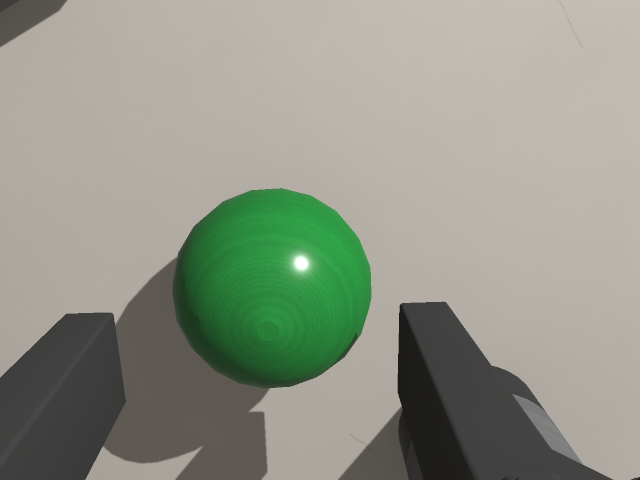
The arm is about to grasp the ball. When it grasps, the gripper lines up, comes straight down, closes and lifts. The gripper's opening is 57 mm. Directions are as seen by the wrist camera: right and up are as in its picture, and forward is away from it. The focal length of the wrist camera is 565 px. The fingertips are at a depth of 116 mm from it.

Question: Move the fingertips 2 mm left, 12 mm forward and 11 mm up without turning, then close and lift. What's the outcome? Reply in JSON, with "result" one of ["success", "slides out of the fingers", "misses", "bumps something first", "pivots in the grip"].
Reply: {"result": "success"}

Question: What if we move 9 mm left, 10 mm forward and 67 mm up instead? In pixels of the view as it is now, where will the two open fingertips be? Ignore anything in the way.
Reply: [97, 46] and [353, 41]

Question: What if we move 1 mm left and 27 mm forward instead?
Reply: [154, 336] and [380, 329]
